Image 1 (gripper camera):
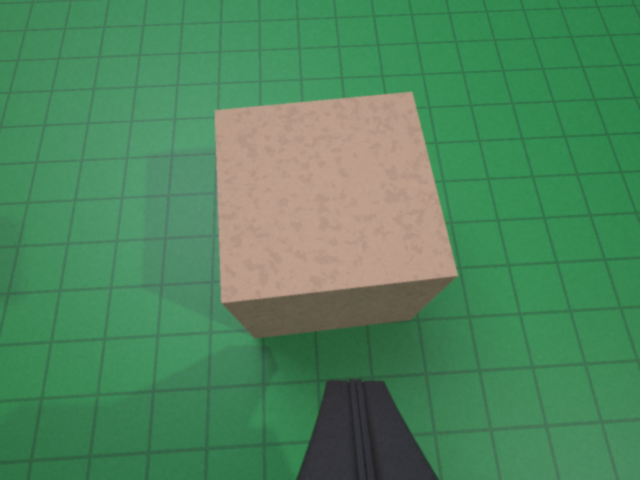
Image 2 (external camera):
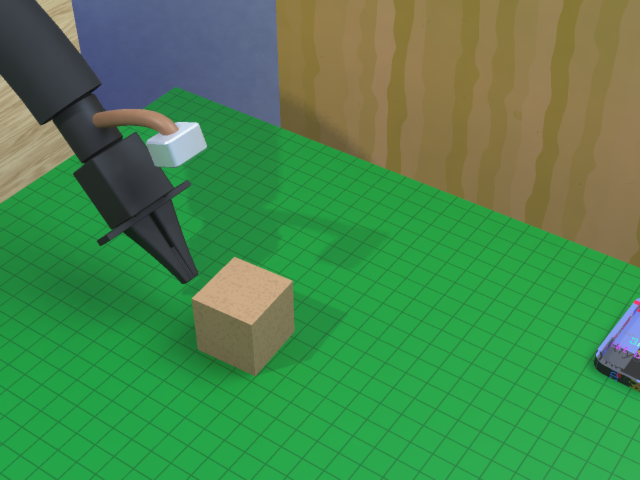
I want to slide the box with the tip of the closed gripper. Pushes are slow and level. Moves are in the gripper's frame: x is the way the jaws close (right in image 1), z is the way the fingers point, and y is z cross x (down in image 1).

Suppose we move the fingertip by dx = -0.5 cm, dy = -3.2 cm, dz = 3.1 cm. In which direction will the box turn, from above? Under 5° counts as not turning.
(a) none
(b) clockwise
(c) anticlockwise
a

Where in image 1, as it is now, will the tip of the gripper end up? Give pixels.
[336, 238]
